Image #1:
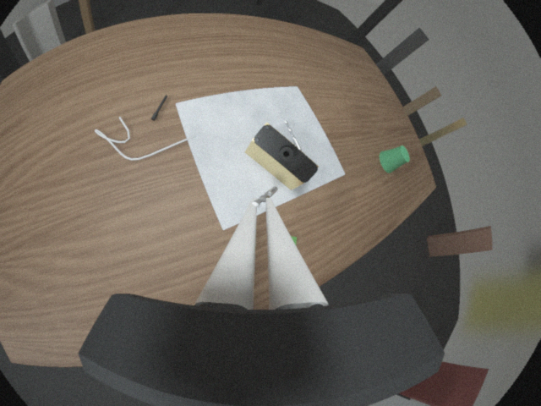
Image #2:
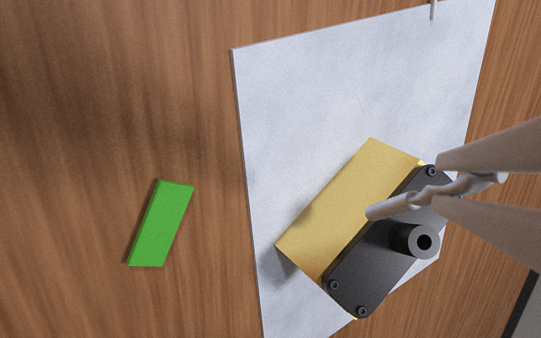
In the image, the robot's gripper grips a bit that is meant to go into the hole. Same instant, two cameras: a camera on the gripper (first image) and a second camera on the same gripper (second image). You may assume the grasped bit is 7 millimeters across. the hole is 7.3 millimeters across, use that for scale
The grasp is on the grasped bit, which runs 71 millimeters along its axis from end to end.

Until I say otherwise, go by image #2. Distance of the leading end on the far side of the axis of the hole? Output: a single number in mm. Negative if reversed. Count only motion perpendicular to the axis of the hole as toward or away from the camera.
-38.2

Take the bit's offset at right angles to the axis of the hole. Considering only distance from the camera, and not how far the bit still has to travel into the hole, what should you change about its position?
Move it farther from the camera

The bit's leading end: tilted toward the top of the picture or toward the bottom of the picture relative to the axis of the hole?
Down

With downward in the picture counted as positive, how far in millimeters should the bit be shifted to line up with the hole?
+9.5 mm

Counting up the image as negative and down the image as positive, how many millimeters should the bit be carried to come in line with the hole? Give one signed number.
+9.5 mm

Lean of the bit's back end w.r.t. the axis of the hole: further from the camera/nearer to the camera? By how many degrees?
Further, 6°

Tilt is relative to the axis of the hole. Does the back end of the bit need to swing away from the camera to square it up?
No

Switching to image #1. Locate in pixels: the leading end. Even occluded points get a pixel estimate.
(275, 189)

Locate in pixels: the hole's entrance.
(286, 153)

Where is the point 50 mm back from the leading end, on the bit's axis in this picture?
(263, 198)

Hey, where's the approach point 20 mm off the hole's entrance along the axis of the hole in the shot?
(286, 156)

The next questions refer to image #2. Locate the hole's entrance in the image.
(424, 242)

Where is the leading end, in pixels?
(371, 213)

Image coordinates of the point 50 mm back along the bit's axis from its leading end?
(449, 188)

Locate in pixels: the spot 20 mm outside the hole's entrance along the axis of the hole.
(446, 246)

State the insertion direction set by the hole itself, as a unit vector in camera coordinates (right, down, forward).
[-0.12, 0.08, 0.99]

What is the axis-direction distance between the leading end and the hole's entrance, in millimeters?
24.0 mm

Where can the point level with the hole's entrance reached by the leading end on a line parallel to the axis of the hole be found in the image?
(353, 212)

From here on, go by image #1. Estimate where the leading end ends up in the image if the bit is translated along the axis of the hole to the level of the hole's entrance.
(275, 183)
